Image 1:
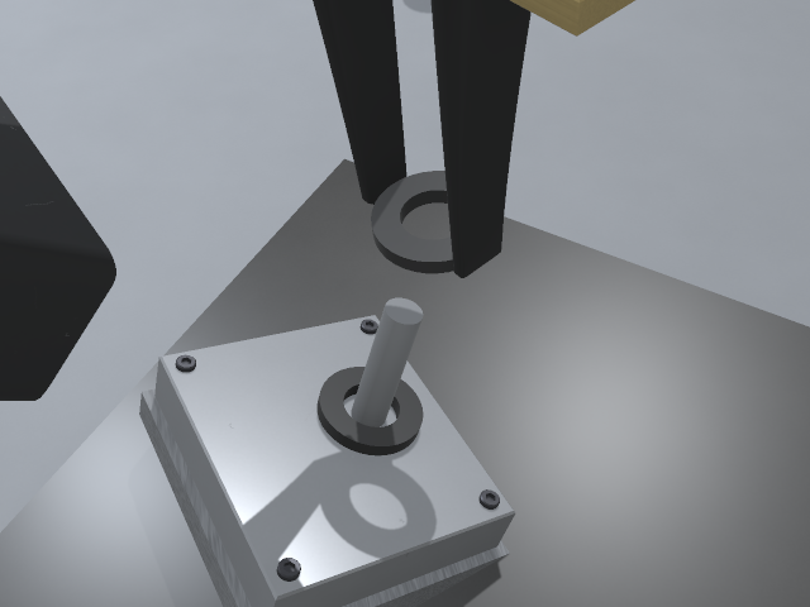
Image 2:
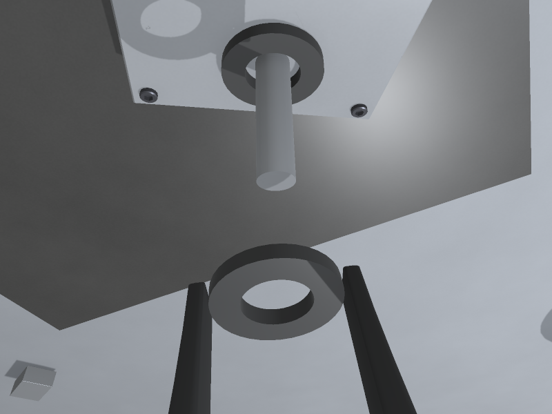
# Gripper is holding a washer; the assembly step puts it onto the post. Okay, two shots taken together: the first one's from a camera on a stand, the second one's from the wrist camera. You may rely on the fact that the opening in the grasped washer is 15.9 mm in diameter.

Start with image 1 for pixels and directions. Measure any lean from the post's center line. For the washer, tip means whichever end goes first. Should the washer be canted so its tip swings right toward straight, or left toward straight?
Left

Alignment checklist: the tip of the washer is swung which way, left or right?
right

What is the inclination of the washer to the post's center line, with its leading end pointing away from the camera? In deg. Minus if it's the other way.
14.6

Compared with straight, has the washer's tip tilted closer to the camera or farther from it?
Farther from the camera.

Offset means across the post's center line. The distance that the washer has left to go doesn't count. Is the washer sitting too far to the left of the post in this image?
No

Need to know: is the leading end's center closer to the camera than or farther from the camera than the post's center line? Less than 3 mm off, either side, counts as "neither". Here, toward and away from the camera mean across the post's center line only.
neither

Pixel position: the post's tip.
(404, 311)

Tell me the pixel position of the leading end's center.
(435, 227)

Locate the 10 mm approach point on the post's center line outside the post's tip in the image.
(414, 280)

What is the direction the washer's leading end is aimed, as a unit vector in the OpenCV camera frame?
[0.08, 0.64, 0.77]

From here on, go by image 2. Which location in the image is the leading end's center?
(275, 287)

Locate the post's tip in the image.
(276, 181)

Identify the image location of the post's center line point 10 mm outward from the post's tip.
(277, 218)

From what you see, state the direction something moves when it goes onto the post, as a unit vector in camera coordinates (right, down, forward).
[-0.03, -0.90, 0.44]

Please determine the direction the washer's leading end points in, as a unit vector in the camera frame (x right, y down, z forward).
[-0.09, -0.67, 0.74]

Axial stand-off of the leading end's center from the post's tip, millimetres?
27 mm

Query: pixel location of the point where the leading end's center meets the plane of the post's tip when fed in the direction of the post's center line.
(272, 181)

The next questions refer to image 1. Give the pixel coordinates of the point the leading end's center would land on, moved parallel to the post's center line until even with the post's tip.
(406, 313)

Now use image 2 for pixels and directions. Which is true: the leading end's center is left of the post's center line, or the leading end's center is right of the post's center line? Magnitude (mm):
1 mm left

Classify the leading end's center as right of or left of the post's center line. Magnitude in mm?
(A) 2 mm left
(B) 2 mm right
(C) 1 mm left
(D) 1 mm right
C
